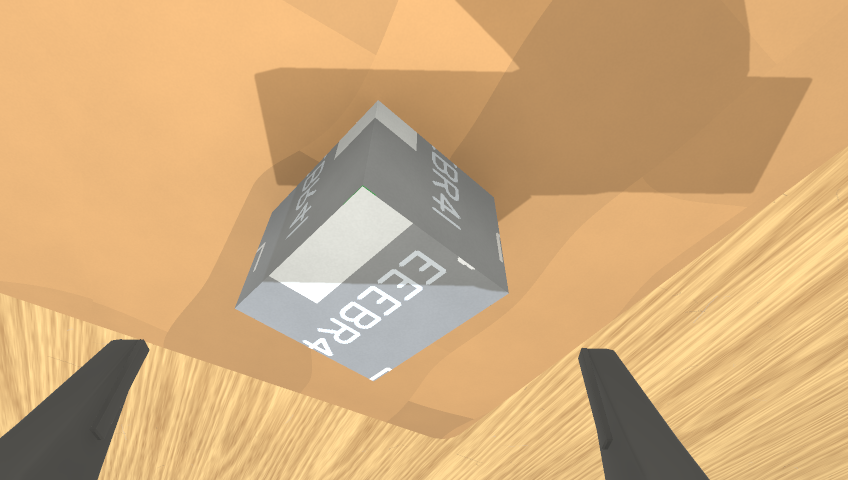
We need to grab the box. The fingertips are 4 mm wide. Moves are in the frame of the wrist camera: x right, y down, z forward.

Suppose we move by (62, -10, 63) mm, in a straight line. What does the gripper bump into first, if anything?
The box
